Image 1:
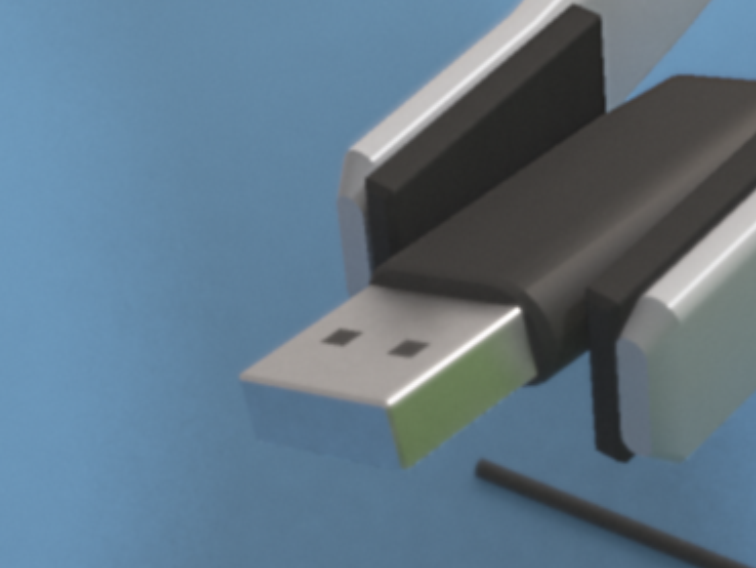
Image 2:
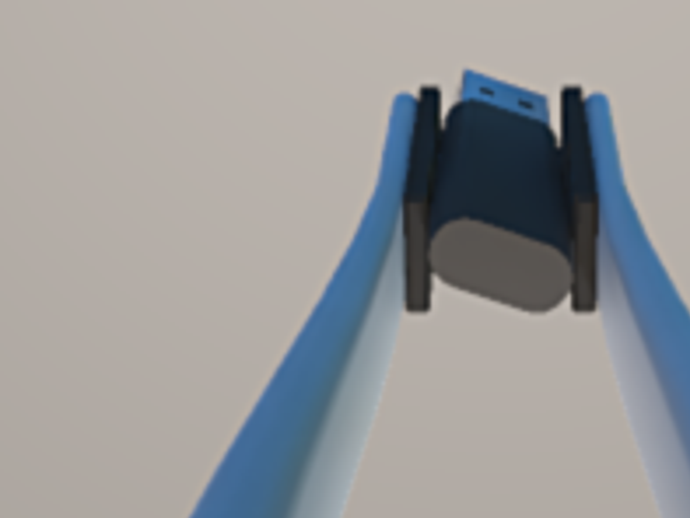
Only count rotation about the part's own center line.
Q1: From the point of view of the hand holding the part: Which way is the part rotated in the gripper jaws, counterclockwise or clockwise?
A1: clockwise
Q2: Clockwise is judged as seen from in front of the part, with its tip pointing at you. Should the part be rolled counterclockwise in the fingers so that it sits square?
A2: no
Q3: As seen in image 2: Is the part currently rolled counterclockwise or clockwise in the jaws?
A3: clockwise
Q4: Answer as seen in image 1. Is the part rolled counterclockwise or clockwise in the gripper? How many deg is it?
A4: counterclockwise, 19°
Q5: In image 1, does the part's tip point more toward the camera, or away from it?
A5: toward
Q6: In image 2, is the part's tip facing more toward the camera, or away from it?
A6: away
